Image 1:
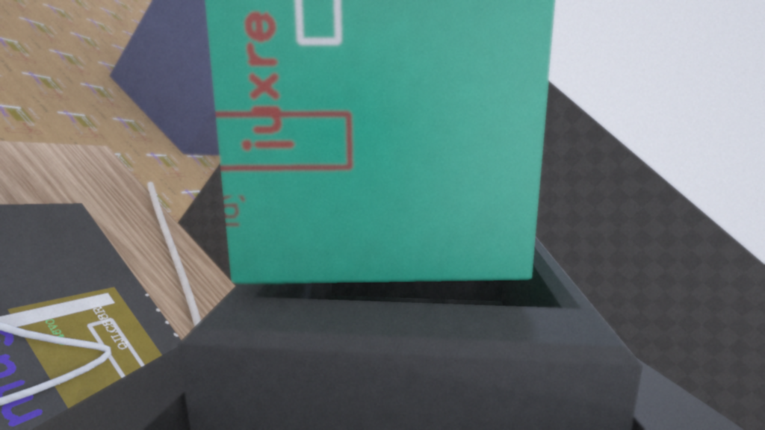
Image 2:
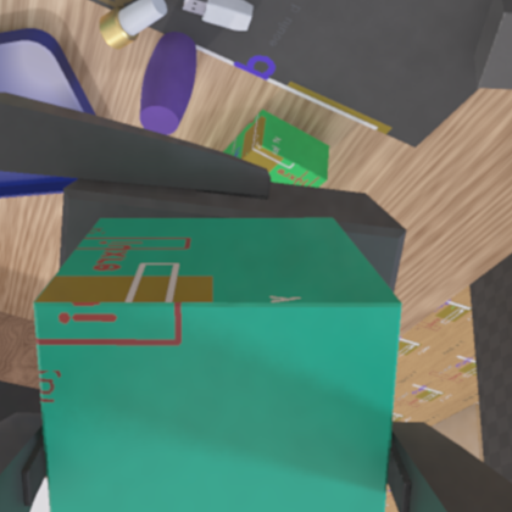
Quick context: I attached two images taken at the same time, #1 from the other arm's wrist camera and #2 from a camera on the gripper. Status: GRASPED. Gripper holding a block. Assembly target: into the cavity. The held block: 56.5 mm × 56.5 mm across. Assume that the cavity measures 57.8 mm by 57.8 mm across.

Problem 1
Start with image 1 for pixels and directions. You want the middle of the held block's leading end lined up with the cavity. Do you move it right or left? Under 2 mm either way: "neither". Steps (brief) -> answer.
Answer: Leading end at (379, 239), cavity at (414, 247)
Gap along the axis ≈ 3.0 mm
Pushed straight in, it lands at (379, 250)
Its miss has a component of 35.2 px left
Scale that way ≈ 3.89 px/mm
Offset = 35.2 / 3.89 = 9.0 mm
=> right
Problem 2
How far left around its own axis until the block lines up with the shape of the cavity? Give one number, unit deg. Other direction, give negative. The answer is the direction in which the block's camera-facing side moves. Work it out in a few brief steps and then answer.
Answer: Across its leading end, its midline runs from (267, 240) to (490, 237)
Matched to the cavity, that would run from (271, 236) to (493, 241)
So it's rolled about 7° right
=> 7
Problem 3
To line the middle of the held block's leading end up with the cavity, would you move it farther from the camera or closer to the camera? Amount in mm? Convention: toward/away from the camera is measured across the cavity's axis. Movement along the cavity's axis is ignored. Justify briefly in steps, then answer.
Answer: Image 1: leading end at (379, 239), cavity at (414, 247)
Image 2: leading end at (215, 326), cavity at (221, 355)
Let g be the gap along the axis, d the offset away from image 1's camera, and s the offset to the right in image 1
s ≈ -9.1 mm
In image 1 it looks 2.0 mm out along the axis: 0.94 g + 0.34 d + 0.01 s = 2.0
In image 2 it looks -1.9 mm across the axis (right is positive): 1.0 d - 0.02 s = -1.9
Solving: g = 3.0 mm, d = -2.1 mm
=> farther, 2.1 mm
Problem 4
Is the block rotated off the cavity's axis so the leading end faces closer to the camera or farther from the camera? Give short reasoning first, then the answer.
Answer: If it were straight, the block would be seen about 71° from end-on
It's seen about 73° from end-on
Its rear end leans 73 - 71 = 2° farther from the camera, so its leading end points closer to the camera
=> closer
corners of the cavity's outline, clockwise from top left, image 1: (328, 216), (507, 219), (566, 303), (267, 293)
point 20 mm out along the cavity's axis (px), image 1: (416, 171)
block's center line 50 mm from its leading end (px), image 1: (378, 26)
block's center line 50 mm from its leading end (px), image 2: (215, 420)
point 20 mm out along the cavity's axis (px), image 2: (219, 388)
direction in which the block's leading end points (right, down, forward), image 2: [0.04, -0.28, 0.96]
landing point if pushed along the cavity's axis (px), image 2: (215, 322)
